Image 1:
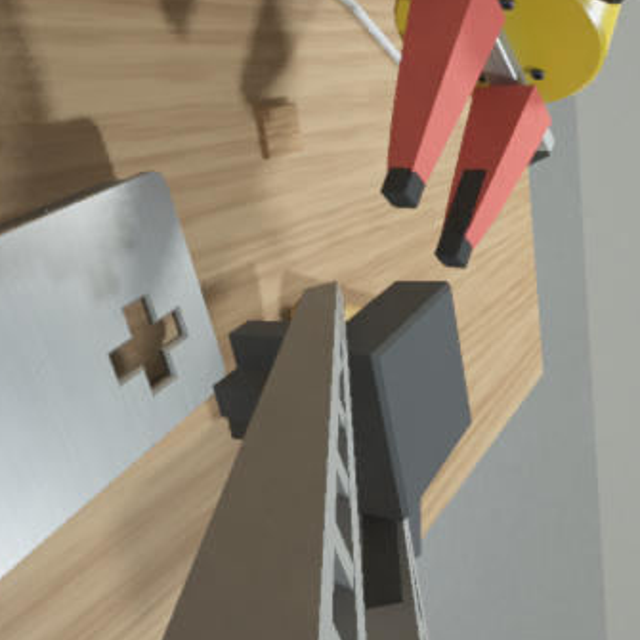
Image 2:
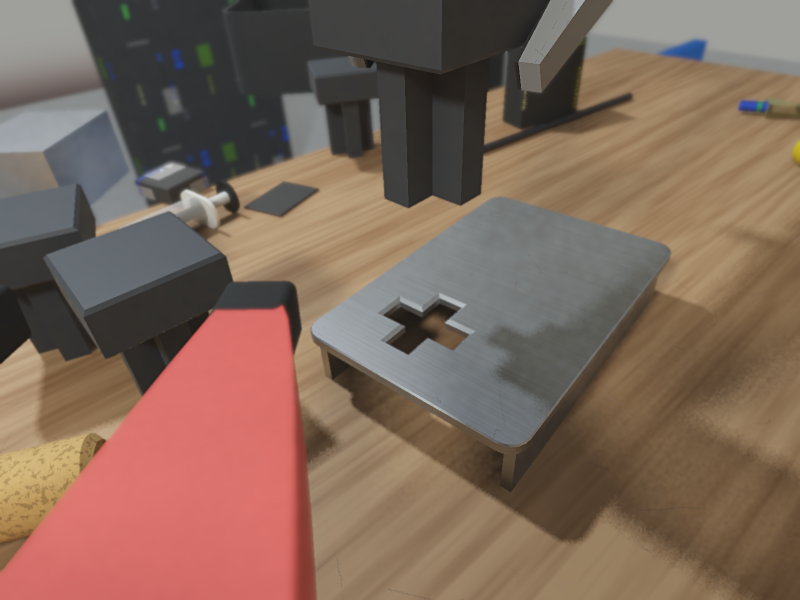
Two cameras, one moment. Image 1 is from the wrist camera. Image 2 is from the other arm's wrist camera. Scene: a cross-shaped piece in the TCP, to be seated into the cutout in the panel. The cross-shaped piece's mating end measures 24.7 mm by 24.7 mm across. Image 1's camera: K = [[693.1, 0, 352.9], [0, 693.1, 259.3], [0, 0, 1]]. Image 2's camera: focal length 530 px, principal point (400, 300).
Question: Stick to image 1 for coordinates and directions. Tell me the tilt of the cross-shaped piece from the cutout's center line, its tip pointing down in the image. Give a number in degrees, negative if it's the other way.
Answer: 0
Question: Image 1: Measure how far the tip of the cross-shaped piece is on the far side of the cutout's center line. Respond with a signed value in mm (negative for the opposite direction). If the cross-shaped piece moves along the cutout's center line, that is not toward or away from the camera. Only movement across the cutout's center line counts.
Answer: -4
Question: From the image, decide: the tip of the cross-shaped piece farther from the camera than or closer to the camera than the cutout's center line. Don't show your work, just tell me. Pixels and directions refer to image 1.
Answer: Closer
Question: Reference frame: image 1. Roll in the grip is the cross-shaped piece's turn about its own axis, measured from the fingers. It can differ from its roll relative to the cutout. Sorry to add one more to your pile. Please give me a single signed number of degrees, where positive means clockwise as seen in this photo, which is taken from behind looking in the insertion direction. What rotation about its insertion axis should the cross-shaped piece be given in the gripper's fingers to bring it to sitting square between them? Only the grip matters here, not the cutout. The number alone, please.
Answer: -11
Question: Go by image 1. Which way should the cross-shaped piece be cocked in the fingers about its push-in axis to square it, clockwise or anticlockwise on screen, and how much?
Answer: anticlockwise, 11°
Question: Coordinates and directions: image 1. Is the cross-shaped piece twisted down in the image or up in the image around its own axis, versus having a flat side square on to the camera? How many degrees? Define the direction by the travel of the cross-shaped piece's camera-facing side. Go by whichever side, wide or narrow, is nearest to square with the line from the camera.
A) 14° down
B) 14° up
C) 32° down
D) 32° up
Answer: C
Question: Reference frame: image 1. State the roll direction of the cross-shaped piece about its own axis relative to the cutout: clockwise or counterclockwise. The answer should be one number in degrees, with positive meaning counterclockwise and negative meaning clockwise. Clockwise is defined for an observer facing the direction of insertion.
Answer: -4
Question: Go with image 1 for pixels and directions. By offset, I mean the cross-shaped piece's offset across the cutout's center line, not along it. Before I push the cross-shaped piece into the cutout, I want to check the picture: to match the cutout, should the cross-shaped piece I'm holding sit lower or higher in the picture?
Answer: higher
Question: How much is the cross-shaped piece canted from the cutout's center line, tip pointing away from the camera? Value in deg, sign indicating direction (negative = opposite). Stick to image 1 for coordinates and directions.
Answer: 1
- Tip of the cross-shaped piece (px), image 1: (251, 374)
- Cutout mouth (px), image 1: (150, 344)
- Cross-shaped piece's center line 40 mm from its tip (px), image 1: (403, 391)
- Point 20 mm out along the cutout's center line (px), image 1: (206, 349)
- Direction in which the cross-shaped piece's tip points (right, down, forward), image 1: [-0.85, 0.00, 0.53]
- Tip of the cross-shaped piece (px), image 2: (430, 185)
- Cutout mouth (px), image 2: (425, 321)
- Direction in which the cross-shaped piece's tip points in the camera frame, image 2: [0.04, 0.79, 0.61]
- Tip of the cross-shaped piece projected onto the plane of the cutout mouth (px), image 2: (432, 308)
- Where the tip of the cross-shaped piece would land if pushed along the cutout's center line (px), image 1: (136, 362)
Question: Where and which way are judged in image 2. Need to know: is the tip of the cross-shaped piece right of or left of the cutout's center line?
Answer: Right
